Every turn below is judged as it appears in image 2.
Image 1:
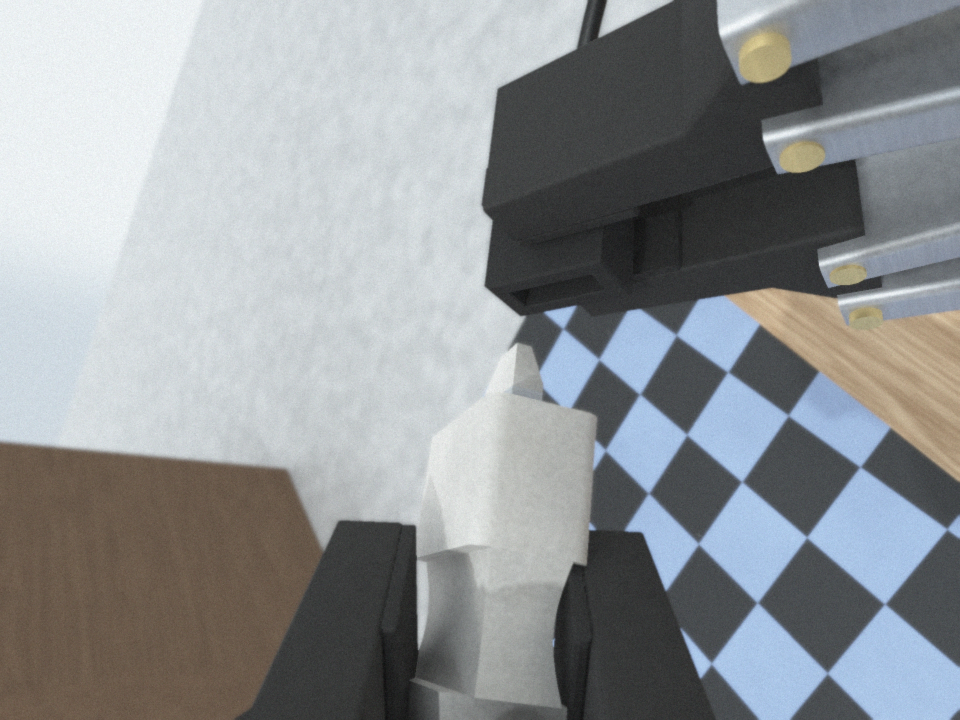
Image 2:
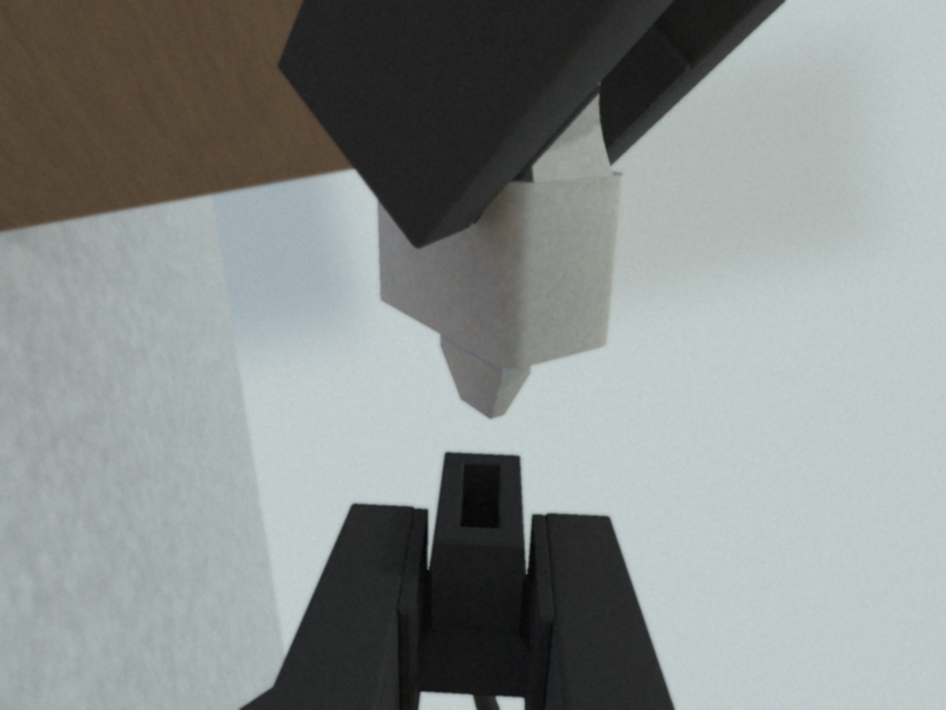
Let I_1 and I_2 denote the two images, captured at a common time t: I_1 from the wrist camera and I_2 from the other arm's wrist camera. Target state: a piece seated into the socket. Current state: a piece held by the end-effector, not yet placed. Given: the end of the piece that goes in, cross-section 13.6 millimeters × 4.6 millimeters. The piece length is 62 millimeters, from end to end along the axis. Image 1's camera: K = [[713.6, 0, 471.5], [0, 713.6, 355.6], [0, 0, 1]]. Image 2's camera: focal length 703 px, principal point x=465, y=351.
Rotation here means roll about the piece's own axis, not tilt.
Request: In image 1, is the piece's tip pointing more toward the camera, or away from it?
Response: Away
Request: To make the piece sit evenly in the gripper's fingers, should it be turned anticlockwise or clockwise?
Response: Anticlockwise
